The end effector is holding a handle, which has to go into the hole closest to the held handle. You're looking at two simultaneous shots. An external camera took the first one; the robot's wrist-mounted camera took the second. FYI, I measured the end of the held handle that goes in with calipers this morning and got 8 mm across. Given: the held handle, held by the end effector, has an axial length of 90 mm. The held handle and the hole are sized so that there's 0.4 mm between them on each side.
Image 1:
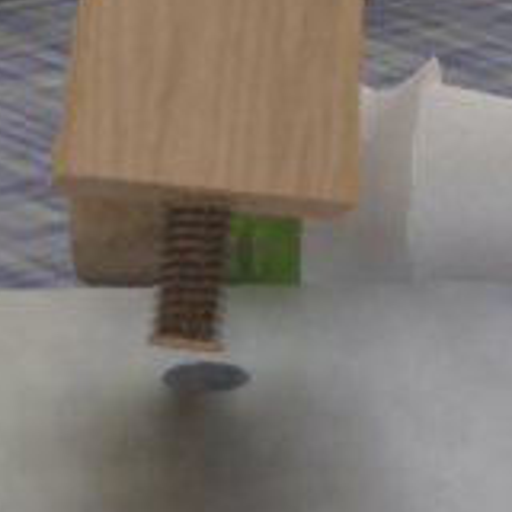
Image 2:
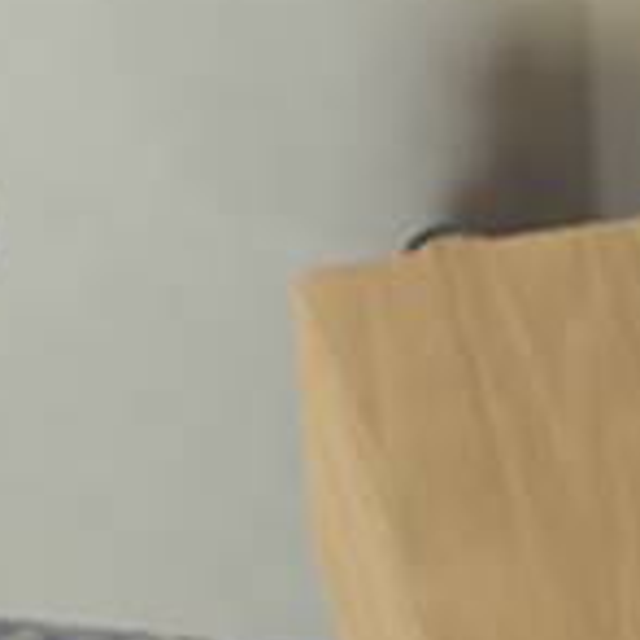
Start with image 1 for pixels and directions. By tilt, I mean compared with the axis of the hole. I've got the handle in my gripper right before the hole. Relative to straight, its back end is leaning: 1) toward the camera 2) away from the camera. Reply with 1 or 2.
2
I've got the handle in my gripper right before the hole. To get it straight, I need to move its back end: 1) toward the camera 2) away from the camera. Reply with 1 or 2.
1
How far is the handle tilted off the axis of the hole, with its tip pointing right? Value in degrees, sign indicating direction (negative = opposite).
-6
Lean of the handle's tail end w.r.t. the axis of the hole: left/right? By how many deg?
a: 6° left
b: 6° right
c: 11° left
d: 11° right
b
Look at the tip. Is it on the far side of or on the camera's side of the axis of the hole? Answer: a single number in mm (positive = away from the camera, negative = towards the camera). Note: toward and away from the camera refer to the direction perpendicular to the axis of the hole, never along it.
+0.4
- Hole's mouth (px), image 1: x=205, y=377
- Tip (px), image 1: x=184, y=347
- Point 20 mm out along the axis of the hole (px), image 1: x=205, y=182
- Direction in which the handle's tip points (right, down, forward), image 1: [-0.10, 0.99, -0.04]
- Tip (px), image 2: x=453, y=270
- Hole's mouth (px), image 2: x=453, y=271
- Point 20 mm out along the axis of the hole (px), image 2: x=405, y=419
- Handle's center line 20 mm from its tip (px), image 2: x=510, y=442
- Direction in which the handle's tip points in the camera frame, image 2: [-0.22, -0.55, 0.81]
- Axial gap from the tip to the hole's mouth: 2.9 mm
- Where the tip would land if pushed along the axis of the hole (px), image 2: x=459, y=250
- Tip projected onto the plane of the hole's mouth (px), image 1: x=184, y=375
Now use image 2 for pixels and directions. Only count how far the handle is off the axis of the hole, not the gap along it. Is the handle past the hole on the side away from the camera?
No
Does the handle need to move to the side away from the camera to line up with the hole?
Yes
